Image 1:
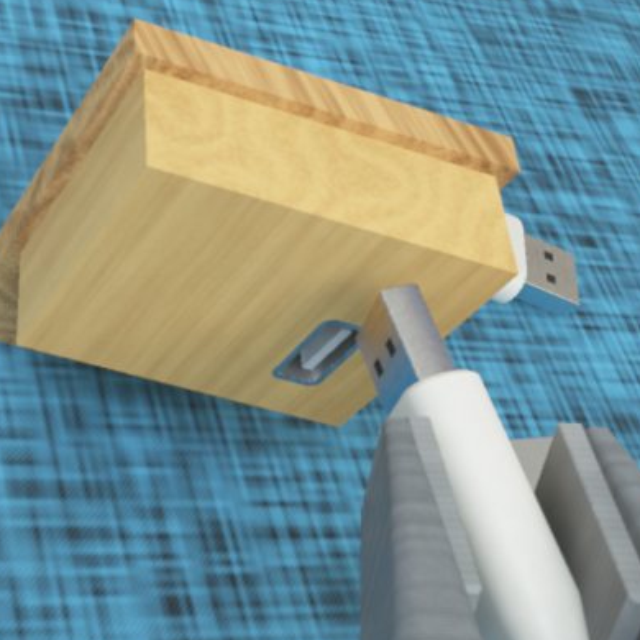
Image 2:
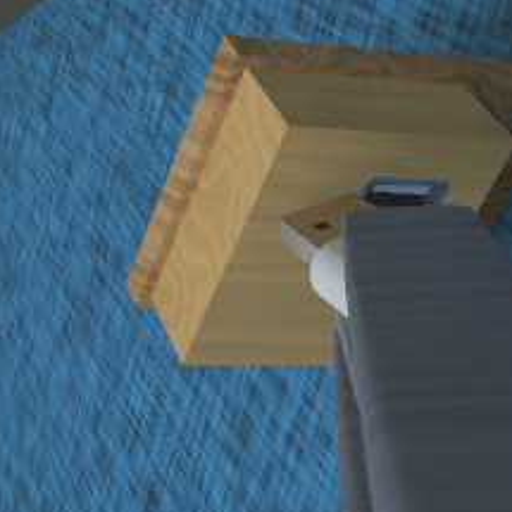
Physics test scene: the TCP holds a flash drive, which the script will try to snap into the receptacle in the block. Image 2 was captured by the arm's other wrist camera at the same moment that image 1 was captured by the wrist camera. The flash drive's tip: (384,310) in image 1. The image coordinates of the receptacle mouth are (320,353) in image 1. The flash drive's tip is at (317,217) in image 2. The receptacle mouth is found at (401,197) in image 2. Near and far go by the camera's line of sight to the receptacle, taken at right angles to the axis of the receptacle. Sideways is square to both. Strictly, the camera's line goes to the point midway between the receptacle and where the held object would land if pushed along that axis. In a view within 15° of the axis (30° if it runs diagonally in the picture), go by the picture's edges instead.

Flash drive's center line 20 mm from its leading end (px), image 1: (454,472)
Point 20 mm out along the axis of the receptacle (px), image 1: (339,499)
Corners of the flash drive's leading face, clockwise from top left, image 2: (278,216), (352,191), (355,219), (281,244)
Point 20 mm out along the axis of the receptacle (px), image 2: (478,294)
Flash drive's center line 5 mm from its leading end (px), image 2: (337,232)
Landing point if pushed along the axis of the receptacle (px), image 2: (305,201)
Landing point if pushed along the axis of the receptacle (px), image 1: (380,284)

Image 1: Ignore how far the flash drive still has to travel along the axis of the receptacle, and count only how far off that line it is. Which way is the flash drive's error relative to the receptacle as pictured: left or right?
Right

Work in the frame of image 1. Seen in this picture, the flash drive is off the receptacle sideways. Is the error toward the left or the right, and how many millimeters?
Toward the right, 8 mm

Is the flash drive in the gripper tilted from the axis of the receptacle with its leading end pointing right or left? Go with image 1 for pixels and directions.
Left

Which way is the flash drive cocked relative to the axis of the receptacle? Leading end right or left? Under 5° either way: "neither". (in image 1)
Left

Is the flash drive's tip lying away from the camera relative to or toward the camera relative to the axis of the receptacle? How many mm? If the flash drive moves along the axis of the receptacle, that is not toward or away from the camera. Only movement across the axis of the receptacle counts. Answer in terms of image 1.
Toward, 13 mm

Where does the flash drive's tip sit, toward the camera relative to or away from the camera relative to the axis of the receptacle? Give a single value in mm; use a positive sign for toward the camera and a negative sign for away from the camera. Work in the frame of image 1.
13

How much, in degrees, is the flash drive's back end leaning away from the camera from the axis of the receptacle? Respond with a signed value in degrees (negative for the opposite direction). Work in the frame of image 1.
11

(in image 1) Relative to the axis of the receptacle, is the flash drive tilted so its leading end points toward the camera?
Yes

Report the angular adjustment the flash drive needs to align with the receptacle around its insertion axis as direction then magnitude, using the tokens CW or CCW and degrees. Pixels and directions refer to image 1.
CW 20
